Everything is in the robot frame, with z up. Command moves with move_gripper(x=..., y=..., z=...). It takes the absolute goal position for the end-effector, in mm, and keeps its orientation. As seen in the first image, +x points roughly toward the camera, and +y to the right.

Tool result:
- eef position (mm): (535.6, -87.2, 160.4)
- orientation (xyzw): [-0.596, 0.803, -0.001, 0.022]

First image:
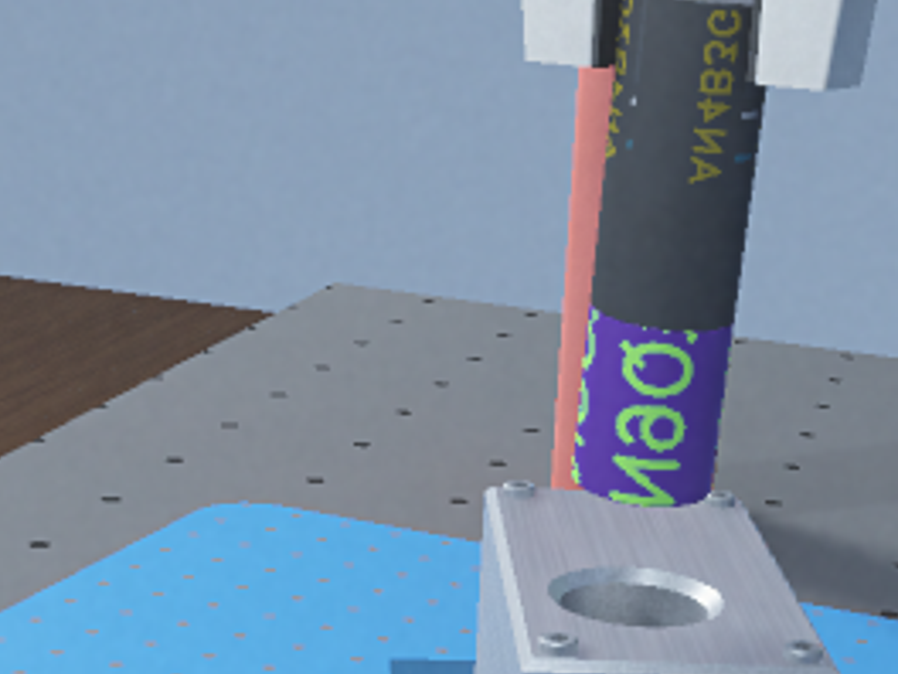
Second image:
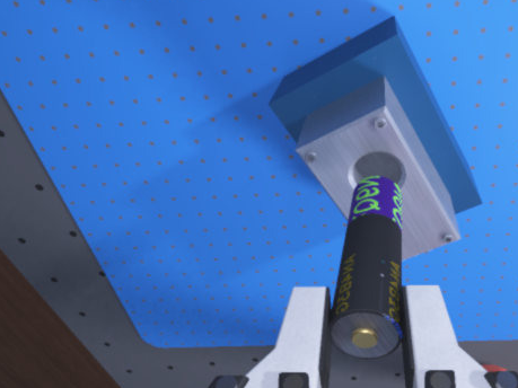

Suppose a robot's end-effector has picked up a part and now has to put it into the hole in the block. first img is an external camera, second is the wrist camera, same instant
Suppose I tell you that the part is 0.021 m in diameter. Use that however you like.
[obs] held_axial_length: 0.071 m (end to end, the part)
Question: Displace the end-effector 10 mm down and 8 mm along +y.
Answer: move_gripper(x=535.6, y=-79.2, z=150.4)
